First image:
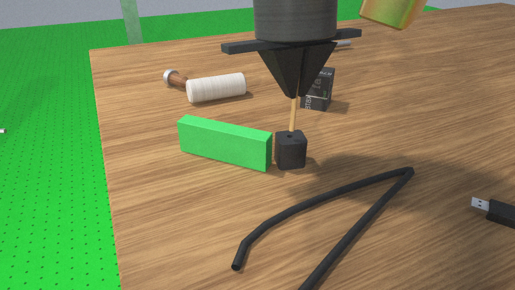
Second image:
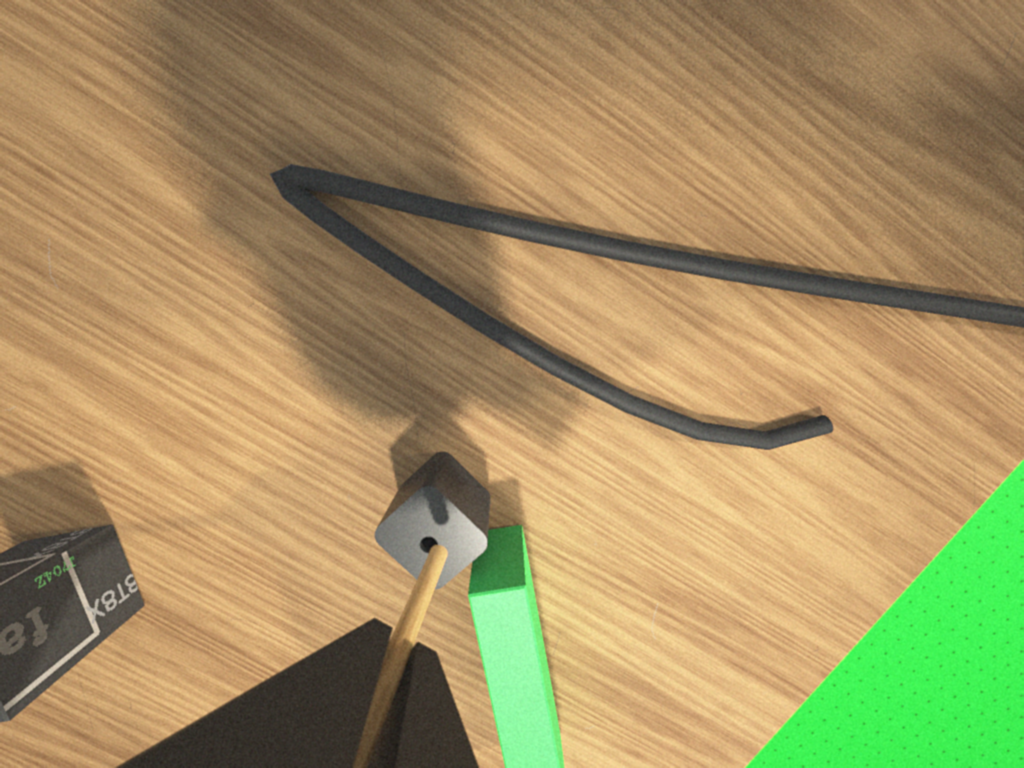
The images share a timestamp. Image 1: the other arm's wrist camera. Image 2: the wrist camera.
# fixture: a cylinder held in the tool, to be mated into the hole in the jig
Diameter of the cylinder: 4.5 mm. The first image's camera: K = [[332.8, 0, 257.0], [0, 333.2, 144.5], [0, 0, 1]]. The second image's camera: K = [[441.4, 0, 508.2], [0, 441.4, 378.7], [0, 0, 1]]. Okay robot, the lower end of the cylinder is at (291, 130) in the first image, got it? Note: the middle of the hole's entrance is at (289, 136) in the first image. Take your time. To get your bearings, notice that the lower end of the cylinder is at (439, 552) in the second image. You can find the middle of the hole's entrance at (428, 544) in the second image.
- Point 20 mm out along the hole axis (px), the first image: (291, 116)
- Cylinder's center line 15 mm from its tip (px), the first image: (293, 114)
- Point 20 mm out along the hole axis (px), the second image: (413, 592)
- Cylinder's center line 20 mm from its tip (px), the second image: (416, 607)
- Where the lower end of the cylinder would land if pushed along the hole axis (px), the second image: (443, 533)
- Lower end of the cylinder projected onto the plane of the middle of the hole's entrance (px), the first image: (290, 139)
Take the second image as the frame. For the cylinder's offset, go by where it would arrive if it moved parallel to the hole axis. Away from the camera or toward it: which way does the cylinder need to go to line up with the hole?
away
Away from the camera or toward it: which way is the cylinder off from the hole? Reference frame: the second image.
toward
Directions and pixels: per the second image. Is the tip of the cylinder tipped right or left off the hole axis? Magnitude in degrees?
4.8° right
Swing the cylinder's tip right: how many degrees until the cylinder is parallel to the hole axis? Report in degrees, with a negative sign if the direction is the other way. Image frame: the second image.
-4.8
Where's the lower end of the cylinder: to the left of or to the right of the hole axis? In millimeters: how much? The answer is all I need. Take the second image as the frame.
3.1 mm right
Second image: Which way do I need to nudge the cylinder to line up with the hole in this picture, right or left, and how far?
Left, 3.1 mm
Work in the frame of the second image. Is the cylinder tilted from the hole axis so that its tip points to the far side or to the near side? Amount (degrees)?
2.2° to the near side
